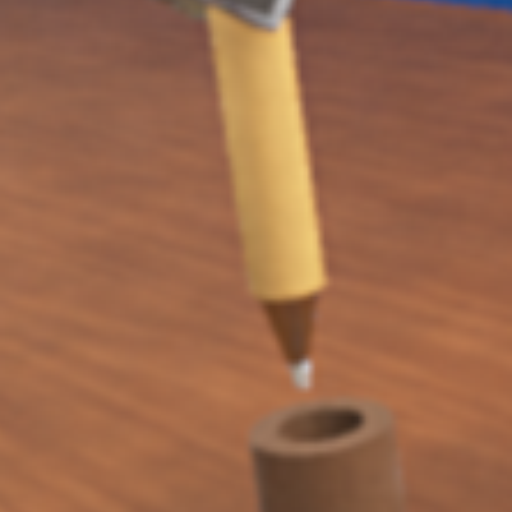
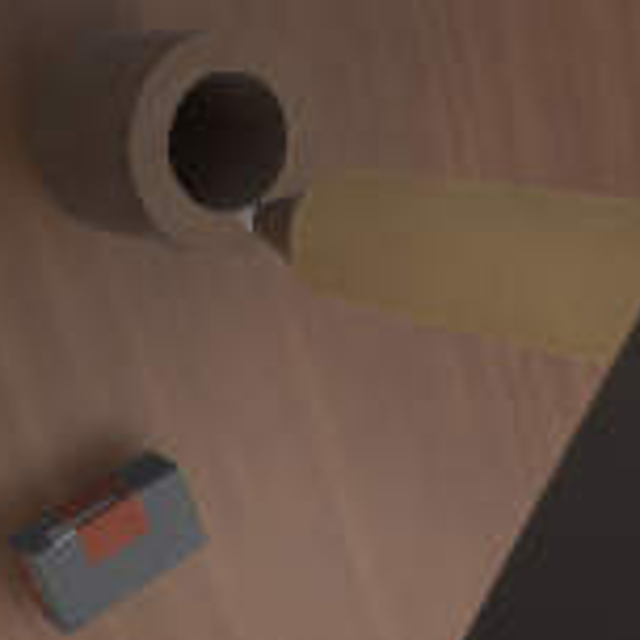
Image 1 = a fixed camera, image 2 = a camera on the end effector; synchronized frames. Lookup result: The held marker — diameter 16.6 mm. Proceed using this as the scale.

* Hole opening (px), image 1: (320, 425)
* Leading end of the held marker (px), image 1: (301, 387)
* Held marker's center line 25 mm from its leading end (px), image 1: (286, 282)
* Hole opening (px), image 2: (229, 141)
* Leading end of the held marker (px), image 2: (244, 216)
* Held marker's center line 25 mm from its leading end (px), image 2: (348, 235)
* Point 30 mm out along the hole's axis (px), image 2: (346, 152)
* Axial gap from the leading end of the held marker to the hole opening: 13.8 mm
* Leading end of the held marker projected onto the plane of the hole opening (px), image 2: (195, 208)
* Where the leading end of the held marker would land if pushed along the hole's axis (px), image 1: (310, 443)
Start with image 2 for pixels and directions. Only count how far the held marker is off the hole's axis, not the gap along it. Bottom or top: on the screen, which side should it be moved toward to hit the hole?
top
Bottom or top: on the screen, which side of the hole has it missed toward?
bottom
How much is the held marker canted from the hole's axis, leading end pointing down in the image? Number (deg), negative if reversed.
0
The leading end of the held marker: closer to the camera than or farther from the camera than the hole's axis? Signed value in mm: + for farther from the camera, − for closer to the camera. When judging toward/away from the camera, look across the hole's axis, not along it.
-4.2
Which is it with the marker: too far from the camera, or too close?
Too close to the camera, 4.2 mm.
